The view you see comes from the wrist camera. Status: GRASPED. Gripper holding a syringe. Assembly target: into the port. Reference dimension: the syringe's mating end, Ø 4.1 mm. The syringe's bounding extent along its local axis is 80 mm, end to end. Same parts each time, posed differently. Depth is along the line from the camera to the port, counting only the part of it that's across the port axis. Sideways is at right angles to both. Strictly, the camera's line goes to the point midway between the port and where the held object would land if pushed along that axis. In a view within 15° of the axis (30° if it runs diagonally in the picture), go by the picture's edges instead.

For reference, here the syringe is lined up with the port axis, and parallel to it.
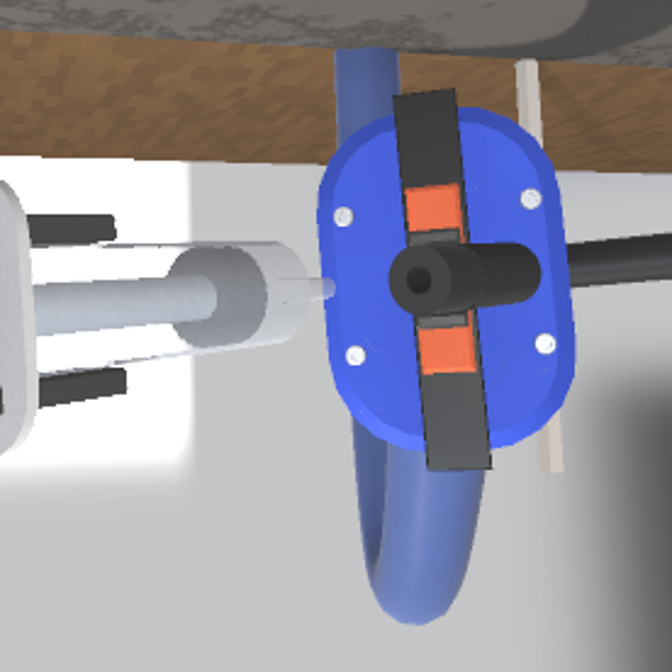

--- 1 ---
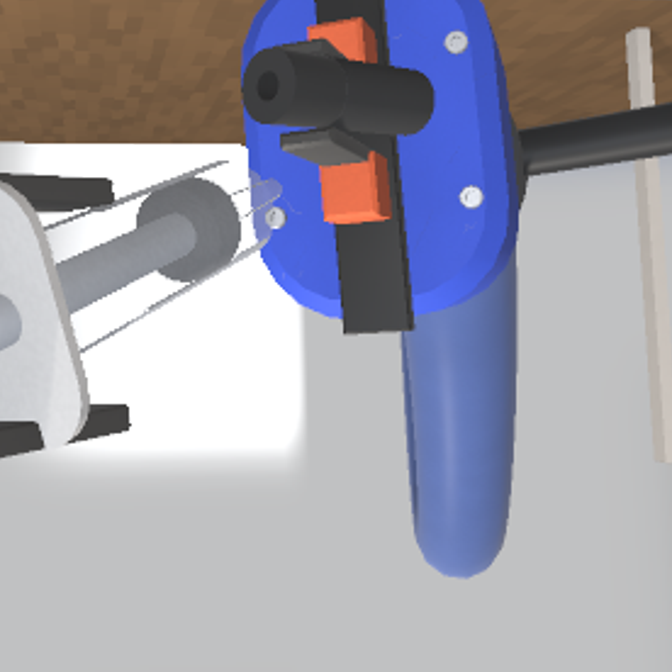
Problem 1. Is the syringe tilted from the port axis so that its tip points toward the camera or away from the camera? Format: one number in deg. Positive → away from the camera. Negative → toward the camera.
19
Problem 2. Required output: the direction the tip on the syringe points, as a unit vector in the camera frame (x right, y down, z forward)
[0.50, -0.24, 0.83]
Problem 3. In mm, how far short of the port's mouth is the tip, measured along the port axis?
2.4 mm

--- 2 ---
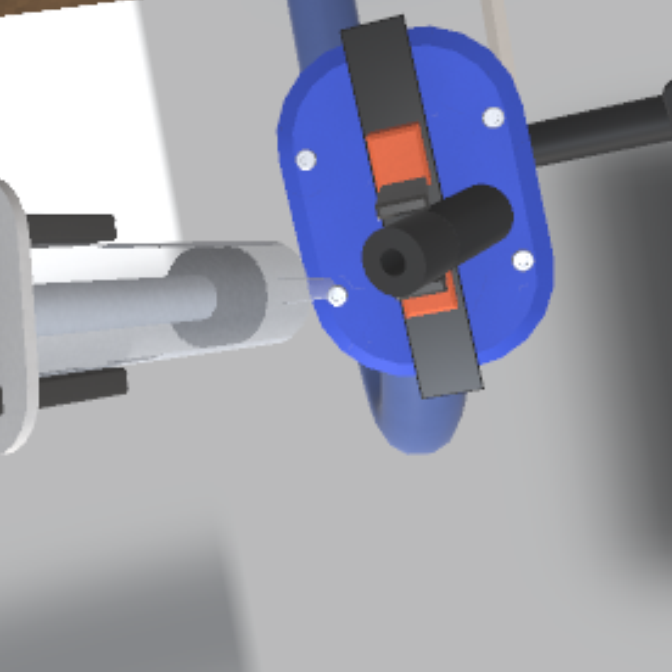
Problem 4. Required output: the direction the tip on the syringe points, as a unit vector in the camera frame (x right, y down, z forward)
[0.67, 0.00, 0.74]
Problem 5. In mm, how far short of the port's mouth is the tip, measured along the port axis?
22.8 mm

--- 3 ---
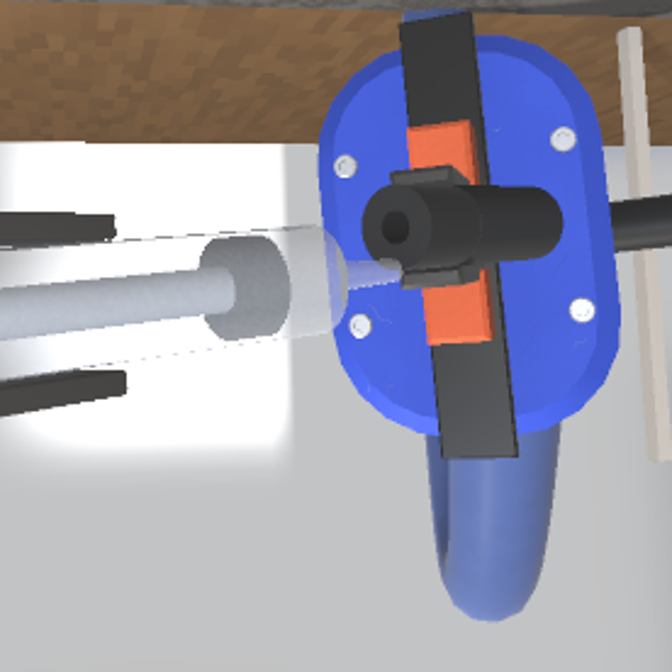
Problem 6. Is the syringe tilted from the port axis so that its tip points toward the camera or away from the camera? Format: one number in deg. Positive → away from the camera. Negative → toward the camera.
-12
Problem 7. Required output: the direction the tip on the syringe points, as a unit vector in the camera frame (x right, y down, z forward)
[0.86, -0.06, 0.51]
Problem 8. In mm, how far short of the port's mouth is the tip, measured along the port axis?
0.7 mm

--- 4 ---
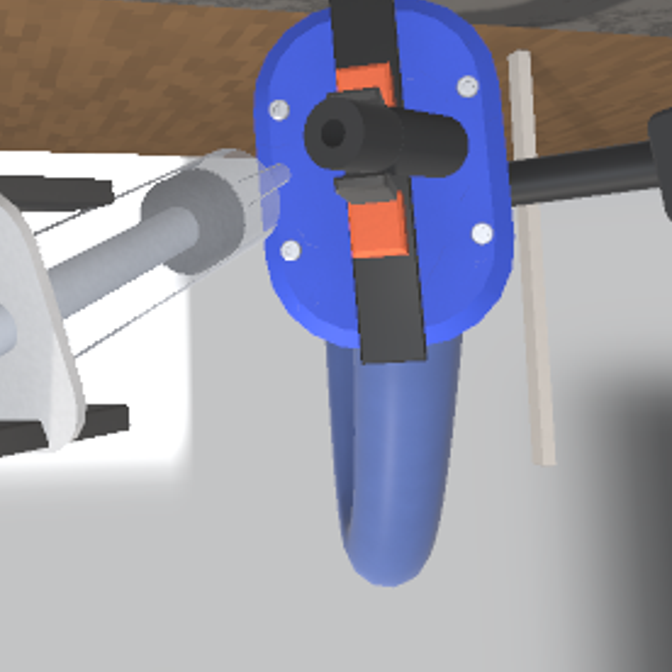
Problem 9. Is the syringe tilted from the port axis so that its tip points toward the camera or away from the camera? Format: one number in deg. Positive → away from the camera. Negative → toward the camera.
11
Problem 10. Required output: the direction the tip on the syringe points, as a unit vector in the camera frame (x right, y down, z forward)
[0.53, -0.29, 0.80]
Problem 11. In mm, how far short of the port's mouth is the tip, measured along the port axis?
16.1 mm
